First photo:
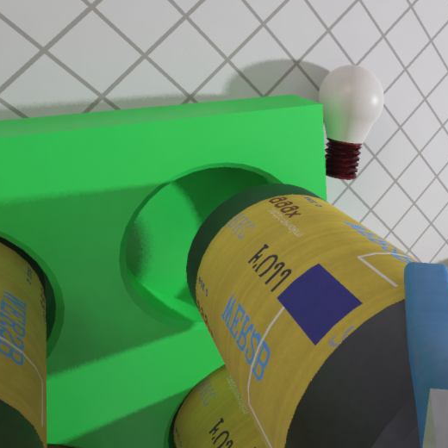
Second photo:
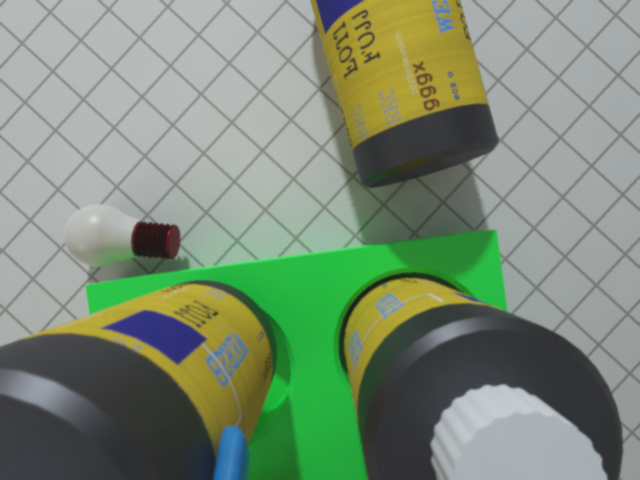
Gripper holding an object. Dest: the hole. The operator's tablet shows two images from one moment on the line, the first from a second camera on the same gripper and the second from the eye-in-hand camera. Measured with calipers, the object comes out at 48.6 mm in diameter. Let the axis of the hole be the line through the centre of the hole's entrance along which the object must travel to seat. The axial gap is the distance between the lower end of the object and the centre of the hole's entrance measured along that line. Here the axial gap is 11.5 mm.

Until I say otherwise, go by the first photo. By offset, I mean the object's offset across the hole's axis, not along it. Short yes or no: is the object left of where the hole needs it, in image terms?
No
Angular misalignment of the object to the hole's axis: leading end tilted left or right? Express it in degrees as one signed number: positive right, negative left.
1
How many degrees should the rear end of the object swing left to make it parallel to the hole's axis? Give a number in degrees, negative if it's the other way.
-1
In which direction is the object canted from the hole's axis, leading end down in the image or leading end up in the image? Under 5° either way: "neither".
neither
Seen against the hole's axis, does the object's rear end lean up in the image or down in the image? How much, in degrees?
Up, 1°
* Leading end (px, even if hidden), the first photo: x=268, y=256
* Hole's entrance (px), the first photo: x=222, y=249
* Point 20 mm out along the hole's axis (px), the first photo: x=242, y=276
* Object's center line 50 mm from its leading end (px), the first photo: x=345, y=341
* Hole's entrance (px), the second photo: x=216, y=373
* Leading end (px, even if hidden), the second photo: x=204, y=352
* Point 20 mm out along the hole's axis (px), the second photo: x=200, y=393
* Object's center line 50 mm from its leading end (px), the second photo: x=135, y=419
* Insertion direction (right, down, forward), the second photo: [0.01, -0.01, 1.00]
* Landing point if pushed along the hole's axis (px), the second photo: x=213, y=343
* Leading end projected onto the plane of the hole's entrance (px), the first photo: x=255, y=242
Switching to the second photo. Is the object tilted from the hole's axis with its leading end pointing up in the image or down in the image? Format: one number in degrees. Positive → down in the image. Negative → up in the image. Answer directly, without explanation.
-1
